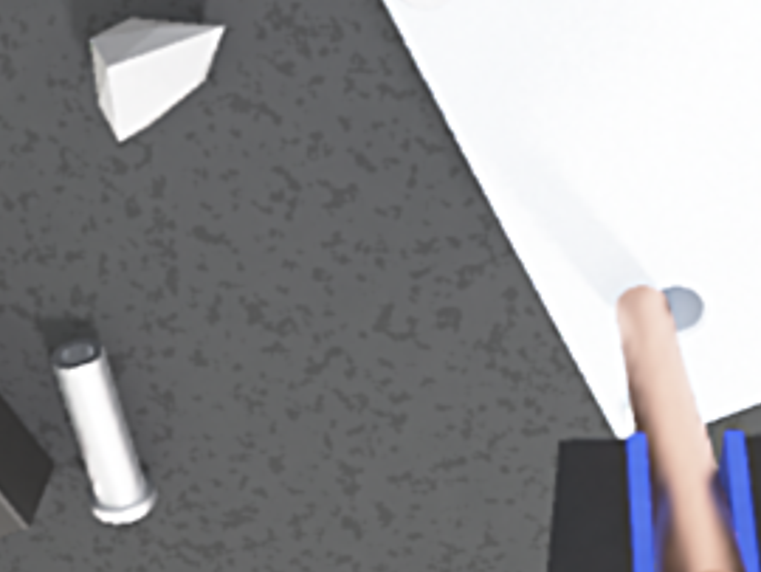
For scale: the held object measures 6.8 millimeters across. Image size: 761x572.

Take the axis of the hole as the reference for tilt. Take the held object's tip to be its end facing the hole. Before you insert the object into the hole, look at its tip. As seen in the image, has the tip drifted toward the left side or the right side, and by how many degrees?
The left side, 2 degrees

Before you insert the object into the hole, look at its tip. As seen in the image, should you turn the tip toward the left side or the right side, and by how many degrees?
The right side, 2 degrees

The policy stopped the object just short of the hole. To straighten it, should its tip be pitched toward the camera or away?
Its tip should be pitched toward the camera.

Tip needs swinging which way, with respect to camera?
Toward the camera.

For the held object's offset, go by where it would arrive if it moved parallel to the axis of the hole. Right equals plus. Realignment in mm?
4.1 mm

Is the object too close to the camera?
Yes.
